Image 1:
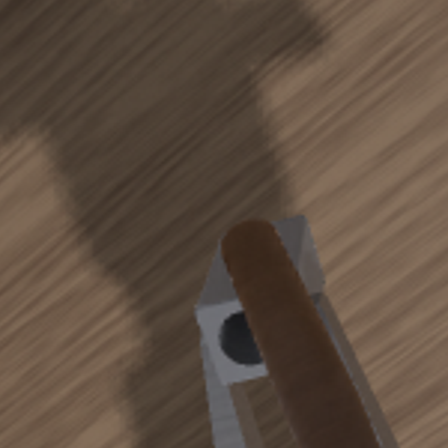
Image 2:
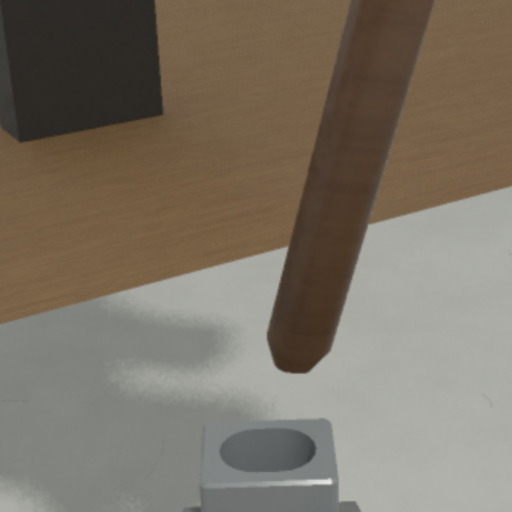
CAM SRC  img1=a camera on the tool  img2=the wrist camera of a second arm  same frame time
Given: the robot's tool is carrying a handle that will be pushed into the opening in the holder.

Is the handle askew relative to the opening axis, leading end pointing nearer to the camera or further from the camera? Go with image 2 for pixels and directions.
Further

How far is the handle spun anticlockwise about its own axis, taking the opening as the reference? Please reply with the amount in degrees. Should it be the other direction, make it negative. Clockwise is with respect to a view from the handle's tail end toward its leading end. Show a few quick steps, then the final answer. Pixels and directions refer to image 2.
Across its leading end, its midline runs from [273, 363] to [311, 365]
Matched to the opening, that would run from [273, 361] to [312, 367]
So it's rolled about 10° anticlockwise
Answer: 10

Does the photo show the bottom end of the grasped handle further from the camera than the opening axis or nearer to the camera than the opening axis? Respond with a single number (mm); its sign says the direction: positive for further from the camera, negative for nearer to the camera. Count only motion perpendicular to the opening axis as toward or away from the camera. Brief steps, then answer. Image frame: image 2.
Image 2: leading end at [292, 364], opening at [267, 449]
Image 1: leading end at [245, 233], opening at [255, 336]
Let g be the gap along the axis, d the offset away from image 2's camera, and s the offset to the right in image 2
s ≈ 3.5 mm
In image 2 it looks 11.3 mm out along the axis: 0.83 g + 0.56 d - 0.01 s = 11.3
In image 1 it looks -14.7 mm out along the axis: 0.39 g - 0.81 d - 0.44 s = -14.7
Solving: g = 2.0 mm, d = 17.2 mm
Answer: 17.2

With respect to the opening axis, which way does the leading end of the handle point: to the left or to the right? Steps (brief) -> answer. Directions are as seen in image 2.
Leading end at [292, 364]
30 mm back along its center line: [346, 169]
If it were straight, that would be at [288, 151]
The difference has a component of 56.6 px to the right
At about 8.23 px/mm, that's 56.6 / 8.23 = 6.9 mm
Its tail end leans asin(6.9 / 30) = 13° that way, so its leading end points to the left
Answer: Left
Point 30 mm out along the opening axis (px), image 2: [260, 221]
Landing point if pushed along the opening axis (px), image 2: [293, 377]
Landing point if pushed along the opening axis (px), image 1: [246, 229]
